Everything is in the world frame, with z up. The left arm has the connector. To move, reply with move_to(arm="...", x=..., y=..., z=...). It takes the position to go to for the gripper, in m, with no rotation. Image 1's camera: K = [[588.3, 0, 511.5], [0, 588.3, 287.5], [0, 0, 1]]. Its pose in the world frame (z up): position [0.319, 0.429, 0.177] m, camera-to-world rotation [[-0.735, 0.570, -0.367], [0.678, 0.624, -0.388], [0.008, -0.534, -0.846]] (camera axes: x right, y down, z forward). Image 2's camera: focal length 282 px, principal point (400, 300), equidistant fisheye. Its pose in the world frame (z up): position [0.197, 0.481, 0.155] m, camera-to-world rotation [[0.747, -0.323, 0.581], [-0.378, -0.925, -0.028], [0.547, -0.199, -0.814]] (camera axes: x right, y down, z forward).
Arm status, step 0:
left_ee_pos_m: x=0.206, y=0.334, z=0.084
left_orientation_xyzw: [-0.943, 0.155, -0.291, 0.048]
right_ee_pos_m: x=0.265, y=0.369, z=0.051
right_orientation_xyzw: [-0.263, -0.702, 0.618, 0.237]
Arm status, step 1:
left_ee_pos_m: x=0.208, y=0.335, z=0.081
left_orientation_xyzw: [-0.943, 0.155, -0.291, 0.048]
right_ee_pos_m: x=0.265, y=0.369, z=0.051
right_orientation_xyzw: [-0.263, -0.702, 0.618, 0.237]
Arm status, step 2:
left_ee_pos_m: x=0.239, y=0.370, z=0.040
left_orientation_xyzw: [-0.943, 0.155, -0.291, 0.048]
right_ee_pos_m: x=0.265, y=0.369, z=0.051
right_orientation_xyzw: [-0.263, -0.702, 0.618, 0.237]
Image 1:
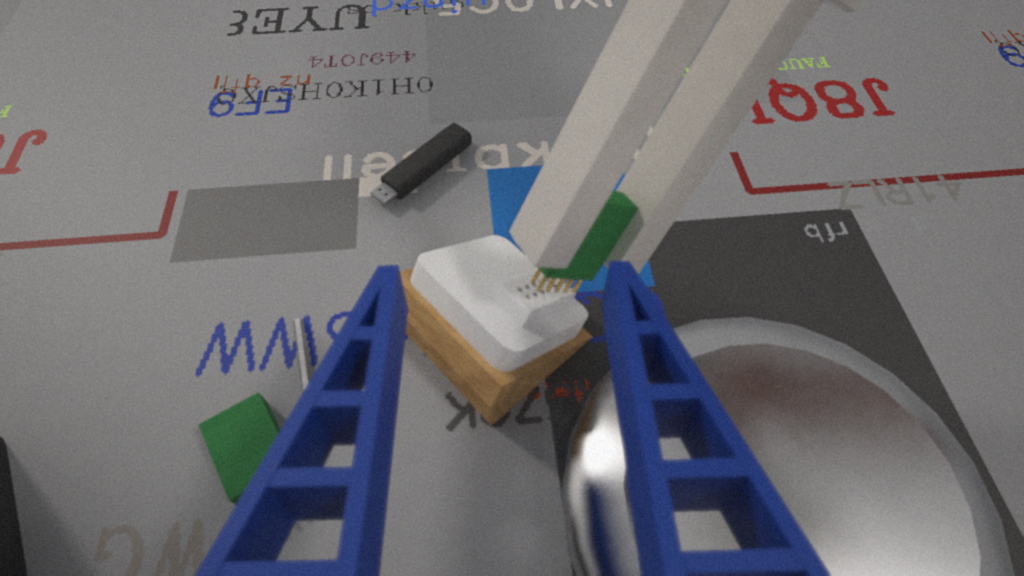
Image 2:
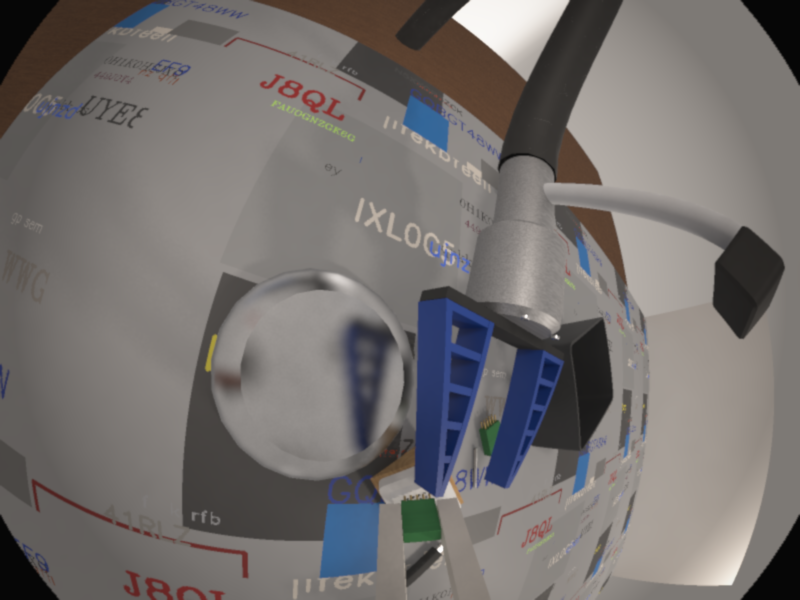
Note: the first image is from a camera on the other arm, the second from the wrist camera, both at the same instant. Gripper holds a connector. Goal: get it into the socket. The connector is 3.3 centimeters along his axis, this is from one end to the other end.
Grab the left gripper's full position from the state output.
x=0.239, y=0.370, z=0.040

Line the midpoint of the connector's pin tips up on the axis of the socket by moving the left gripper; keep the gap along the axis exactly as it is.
move_to(arm="left", x=0.237, y=0.365, z=0.039)
